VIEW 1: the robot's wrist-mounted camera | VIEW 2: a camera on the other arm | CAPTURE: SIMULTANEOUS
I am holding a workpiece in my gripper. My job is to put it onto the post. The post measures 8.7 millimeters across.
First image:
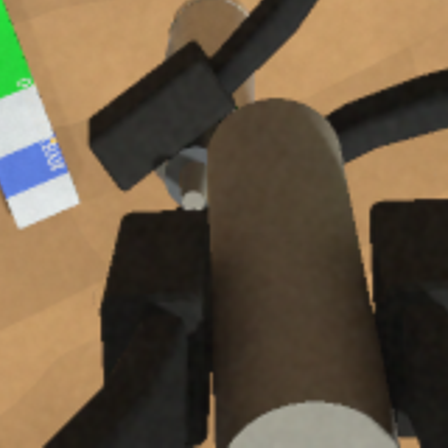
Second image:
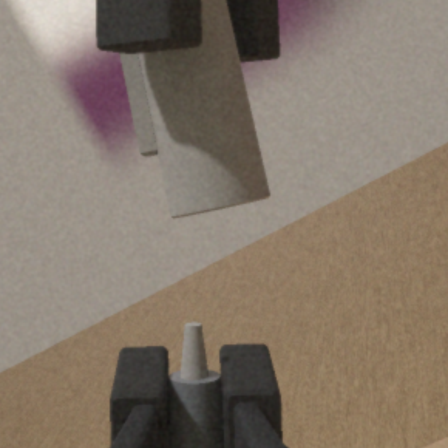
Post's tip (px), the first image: (193, 202)
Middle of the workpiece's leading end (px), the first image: (273, 158)
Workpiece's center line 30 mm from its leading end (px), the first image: (295, 348)
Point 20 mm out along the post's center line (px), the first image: (184, 277)
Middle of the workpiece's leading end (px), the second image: (220, 208)
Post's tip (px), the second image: (193, 324)
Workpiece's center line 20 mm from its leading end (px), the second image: (190, 68)
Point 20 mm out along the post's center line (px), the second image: (189, 192)
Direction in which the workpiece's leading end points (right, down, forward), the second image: [0.21, 0.96, -0.19]
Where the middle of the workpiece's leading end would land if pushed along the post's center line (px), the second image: (225, 348)
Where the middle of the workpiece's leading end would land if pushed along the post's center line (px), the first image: (272, 101)
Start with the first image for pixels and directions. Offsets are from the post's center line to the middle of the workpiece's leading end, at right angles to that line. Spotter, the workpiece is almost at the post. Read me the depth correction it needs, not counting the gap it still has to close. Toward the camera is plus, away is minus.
-12.6 mm
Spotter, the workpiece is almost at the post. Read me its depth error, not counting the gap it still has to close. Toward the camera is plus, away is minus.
+12.6 mm
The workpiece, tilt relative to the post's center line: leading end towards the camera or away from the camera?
Towards
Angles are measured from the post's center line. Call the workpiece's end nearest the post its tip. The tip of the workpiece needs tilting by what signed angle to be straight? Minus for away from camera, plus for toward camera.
-10°
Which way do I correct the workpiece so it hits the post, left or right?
left
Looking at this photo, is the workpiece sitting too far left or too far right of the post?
It's sitting too far right.
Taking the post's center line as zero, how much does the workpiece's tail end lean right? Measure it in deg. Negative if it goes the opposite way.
4
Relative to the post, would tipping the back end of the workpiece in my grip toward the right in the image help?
No
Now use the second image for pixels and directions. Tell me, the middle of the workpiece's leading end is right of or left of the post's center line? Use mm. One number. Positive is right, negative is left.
4.6
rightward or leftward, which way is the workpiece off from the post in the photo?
rightward
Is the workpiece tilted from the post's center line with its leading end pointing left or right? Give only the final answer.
Right
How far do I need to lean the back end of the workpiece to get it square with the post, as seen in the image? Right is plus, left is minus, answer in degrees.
10°
